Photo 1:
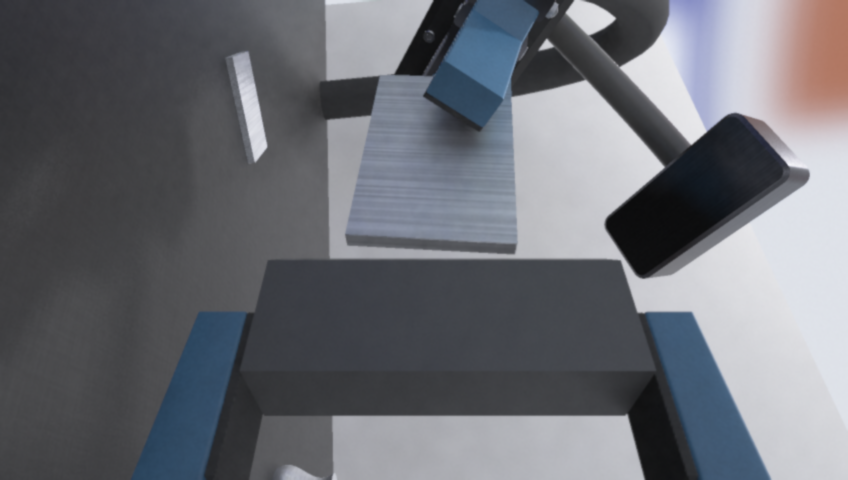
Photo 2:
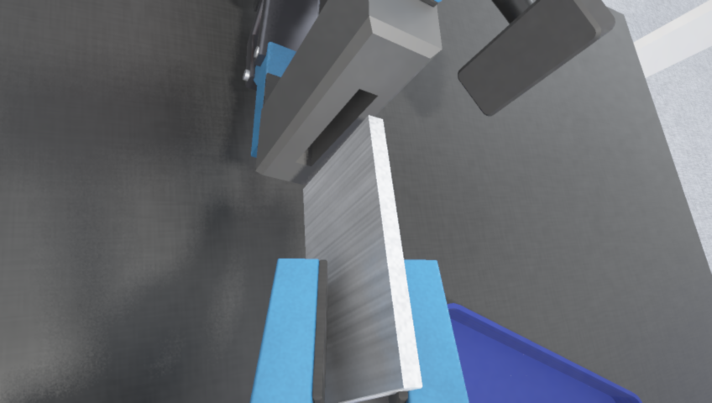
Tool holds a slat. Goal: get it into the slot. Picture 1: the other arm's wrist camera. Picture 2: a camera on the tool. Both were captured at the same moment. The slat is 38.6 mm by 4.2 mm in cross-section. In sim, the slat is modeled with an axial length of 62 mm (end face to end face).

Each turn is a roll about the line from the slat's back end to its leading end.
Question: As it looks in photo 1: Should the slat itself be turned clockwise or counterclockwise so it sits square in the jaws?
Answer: clockwise
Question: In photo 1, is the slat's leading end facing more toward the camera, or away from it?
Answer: toward
